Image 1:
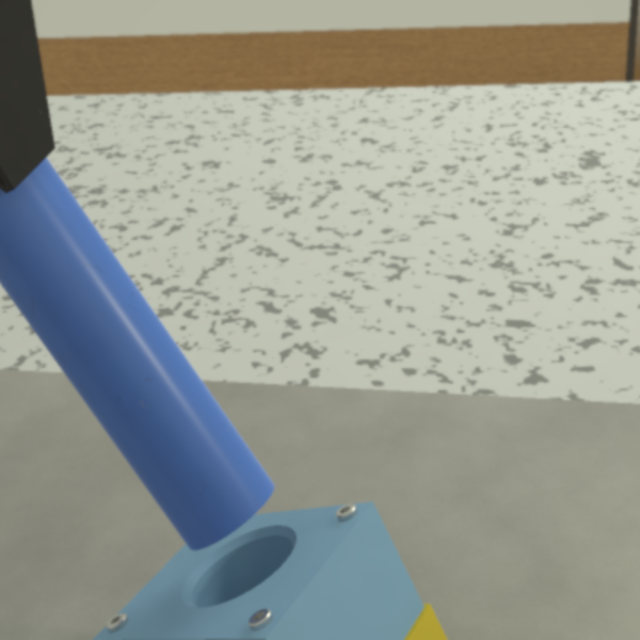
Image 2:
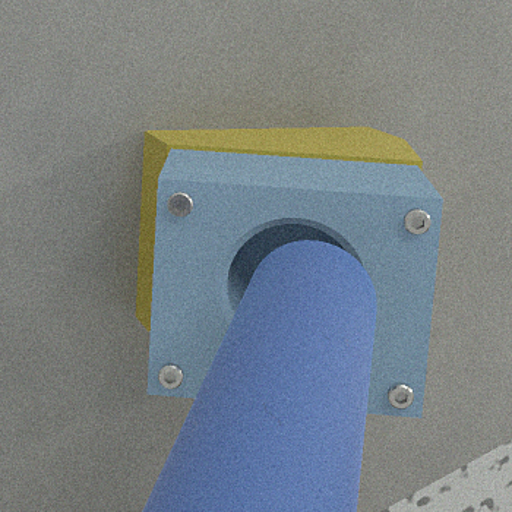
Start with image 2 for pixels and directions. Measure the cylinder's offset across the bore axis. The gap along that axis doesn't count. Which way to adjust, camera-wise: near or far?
Far.
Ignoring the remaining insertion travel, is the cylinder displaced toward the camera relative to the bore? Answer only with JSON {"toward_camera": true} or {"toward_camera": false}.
{"toward_camera": true}
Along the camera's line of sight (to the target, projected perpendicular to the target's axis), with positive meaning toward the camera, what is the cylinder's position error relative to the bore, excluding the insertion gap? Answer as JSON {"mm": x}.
{"mm": 1.9}
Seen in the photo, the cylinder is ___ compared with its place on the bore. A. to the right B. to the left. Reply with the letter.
A
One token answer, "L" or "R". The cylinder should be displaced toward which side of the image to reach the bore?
L
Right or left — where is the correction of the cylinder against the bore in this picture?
Left
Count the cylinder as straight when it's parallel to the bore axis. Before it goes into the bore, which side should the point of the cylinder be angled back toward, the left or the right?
It should be angled back toward the left.
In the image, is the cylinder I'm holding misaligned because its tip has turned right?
Yes
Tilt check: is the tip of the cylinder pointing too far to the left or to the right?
right
